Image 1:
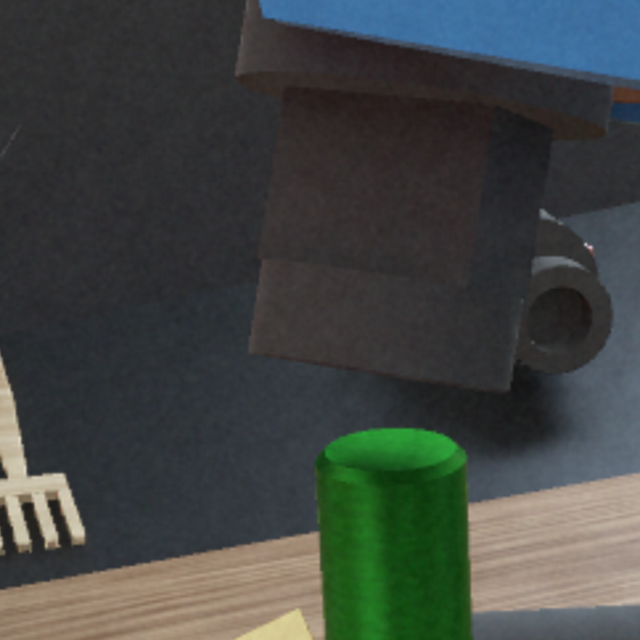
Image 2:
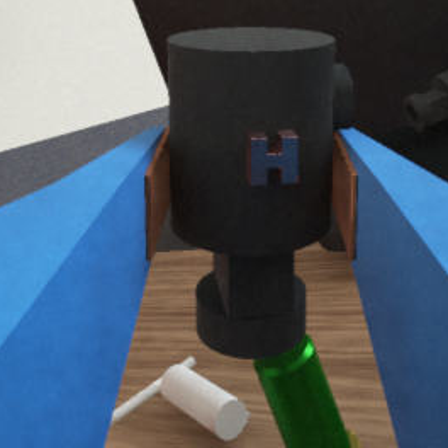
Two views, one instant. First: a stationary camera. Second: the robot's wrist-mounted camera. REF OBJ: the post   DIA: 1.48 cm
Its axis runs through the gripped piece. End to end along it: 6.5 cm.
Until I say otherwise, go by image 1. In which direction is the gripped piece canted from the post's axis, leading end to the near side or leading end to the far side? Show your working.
If it were straight, the gripped piece would be seen about 73° from end-on
It's seen about 89° from end-on
Its rear end leans 89 - 73 = 16° to the far side, so its leading end points to the near side
Final answer: Near side
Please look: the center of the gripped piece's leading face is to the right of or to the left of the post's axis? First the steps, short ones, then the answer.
Leading end at (378, 373), post at (390, 449)
Gap along the axis ≈ 9.3 mm
Pushed straight on, it lands at (382, 465)
Its miss has a component of 8.5 px left
Scale that way ≈ 10.39 px/mm
Offset = 8.5 / 10.39 = 0.8 mm
Final answer: Left
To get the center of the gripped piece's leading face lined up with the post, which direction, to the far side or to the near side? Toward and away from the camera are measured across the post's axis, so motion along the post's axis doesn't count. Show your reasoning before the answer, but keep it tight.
Image 1: leading end at (378, 373), post at (390, 449)
Image 2: leading end at (251, 326), post at (281, 349)
Let g be the gap along the axis, d the offset away from image 1's camera, and s the offset to the right in image 1
s ≈ -0.8 mm
In image 1 it looks 7.2 mm out along the axis: 0.95 g + 0.33 d = 7.2
In image 2 it looks -4.5 mm across the axis (right is positive): 0.87 d + 0.49 s = -4.5
Solving: g = 9.2 mm, d = -4.7 mm
Final answer: Far side
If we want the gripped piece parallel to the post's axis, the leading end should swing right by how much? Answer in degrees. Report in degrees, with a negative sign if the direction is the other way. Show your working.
Leading end at (378, 373)
30 mm back along its center line: (427, 58)
If it were straight, that would be at (363, 56)
The difference has a component of 64.8 px right
At about 10.87 px/mm, that's 64.8 / 10.87 = 6.0 mm
Its rear end leans asin(6.0 / 30) = 12° that way, so its leading end points left
Final answer: 12
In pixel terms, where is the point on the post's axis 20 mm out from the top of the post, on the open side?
(381, 250)
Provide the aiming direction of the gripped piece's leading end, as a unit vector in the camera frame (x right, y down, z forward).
[-0.15, 0.99, 0.01]
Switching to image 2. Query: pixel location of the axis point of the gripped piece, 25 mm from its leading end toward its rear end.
(251, 220)
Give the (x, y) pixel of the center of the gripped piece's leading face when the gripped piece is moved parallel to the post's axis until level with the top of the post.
(264, 361)
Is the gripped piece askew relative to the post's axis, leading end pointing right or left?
Left
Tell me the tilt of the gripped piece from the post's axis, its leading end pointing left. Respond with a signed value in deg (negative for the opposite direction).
20
